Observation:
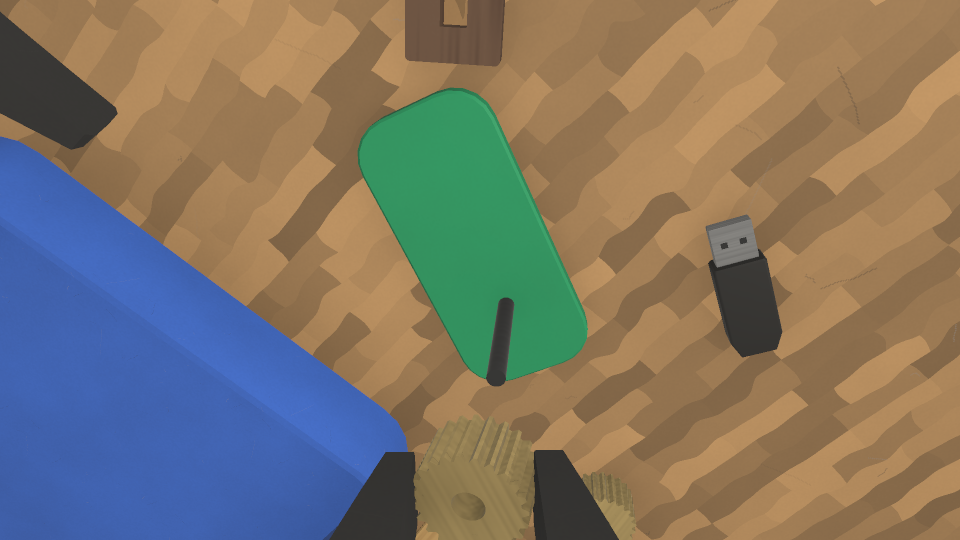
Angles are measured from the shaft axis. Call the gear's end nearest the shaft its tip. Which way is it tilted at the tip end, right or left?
right

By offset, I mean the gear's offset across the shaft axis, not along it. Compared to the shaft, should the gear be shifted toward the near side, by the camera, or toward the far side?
Toward the near side, 0.7 mm.

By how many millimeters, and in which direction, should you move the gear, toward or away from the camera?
0.7 mm toward the camera

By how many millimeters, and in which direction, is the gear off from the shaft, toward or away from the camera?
0.7 mm away from the camera
